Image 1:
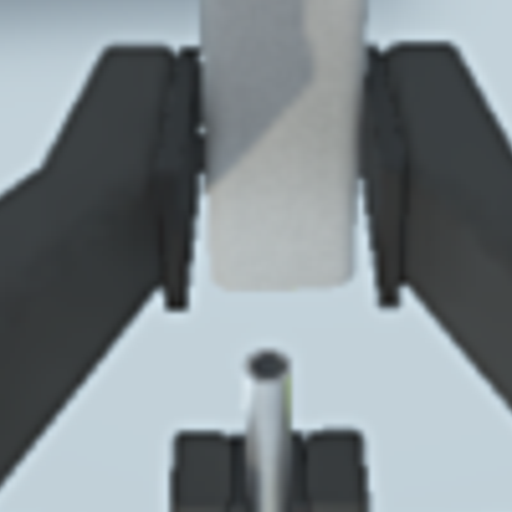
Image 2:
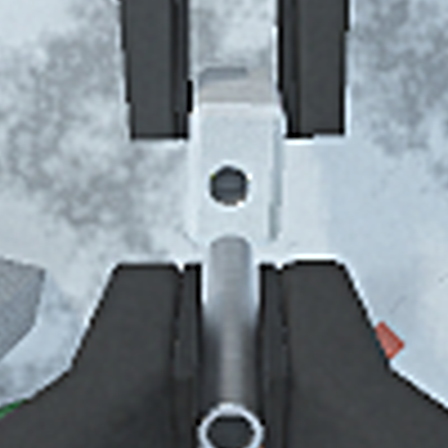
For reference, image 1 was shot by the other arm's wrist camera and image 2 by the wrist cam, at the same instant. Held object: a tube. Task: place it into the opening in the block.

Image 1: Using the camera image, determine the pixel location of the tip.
[268, 366]
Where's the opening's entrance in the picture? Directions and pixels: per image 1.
[267, 222]
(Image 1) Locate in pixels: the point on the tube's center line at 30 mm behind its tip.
[268, 484]
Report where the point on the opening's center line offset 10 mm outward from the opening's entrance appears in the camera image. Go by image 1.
[267, 280]
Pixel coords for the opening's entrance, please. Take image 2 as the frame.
[229, 187]
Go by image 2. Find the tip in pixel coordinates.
[230, 256]
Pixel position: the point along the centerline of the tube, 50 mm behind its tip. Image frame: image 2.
[230, 424]
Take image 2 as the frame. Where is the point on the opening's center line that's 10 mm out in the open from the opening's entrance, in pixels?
[229, 202]
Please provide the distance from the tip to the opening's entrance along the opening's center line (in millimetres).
29.8 mm
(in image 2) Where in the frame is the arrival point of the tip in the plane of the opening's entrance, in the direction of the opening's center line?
[229, 201]
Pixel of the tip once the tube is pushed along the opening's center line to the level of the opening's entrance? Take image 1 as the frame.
[267, 209]
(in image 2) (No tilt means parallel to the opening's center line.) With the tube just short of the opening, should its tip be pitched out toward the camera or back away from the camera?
Back away from the camera
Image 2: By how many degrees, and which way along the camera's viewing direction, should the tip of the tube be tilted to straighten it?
2° away from the camera
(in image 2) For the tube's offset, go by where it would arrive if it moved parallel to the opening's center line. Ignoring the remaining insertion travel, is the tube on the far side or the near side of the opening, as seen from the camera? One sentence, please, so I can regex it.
It is on the far side.
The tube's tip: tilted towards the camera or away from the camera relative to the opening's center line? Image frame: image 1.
Towards
